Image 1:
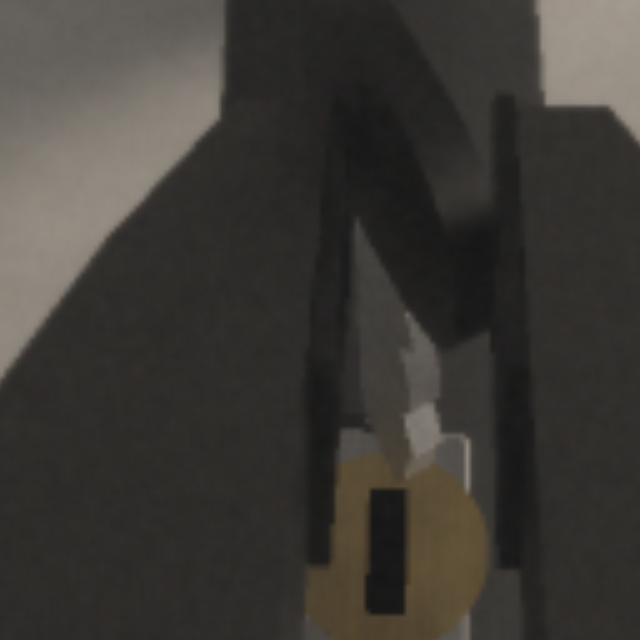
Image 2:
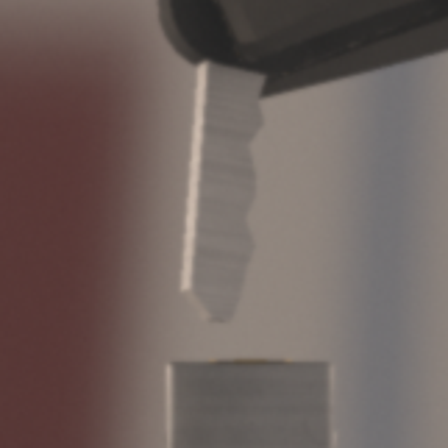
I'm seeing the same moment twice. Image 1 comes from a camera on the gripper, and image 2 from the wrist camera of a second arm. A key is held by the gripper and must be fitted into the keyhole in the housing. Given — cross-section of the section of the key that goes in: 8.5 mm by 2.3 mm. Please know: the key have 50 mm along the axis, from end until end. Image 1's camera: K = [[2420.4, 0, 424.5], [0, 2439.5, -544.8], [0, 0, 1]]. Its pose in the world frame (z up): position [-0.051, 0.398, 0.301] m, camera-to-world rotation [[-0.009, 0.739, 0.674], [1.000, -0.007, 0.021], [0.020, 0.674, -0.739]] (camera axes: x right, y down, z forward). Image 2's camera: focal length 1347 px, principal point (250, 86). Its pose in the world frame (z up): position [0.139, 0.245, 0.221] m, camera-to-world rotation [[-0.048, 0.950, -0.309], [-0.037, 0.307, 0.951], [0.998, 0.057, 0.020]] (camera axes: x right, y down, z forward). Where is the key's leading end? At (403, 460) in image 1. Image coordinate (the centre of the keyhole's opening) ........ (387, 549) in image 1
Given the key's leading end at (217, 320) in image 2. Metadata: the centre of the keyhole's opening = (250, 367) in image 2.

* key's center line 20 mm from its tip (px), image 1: (401, 321)
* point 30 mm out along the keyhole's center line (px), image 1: (386, 318)
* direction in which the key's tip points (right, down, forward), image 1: [0.00, 0.73, 0.68]
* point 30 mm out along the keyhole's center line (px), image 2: (250, 110)
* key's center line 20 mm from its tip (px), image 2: (228, 150)
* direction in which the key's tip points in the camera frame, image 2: [-0.06, 0.95, -0.30]
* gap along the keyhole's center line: 5 mm
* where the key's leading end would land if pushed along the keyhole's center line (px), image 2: (216, 368)
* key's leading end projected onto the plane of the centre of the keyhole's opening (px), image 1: (403, 498)
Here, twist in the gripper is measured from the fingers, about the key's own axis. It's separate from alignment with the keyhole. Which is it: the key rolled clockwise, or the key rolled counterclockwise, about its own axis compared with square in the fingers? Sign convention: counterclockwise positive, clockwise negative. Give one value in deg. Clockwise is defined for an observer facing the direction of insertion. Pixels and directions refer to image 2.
29.0
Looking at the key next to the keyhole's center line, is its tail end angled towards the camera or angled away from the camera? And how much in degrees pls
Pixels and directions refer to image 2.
0.5° towards
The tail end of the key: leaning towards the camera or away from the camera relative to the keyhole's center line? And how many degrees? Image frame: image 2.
0.5° towards
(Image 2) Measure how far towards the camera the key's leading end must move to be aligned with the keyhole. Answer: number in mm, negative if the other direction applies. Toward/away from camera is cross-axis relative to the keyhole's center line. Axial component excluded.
1
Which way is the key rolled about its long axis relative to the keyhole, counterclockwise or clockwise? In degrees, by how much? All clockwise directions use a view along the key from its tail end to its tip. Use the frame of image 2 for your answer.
29.0° counterclockwise
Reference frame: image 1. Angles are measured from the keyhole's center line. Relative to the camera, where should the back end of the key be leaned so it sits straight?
Away from the camera
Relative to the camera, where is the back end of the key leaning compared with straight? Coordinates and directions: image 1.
Toward the camera
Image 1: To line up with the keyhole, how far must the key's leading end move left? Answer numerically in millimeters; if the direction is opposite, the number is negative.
1
